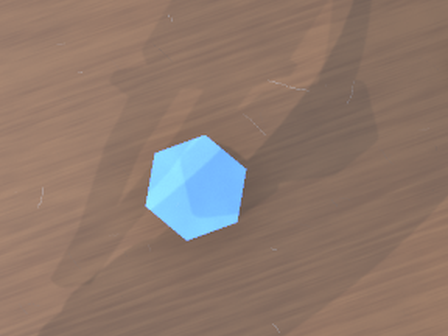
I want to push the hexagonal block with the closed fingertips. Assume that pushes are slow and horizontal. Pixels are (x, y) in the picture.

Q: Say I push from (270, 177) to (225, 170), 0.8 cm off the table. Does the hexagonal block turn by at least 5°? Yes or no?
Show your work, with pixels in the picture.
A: In the picture, it goes mostly left.
The center of mass is at (195, 187).
The push's line passes above the center of mass.
Pushing left, above the center of mass, turns it counterclockwise.
Answer: Yes
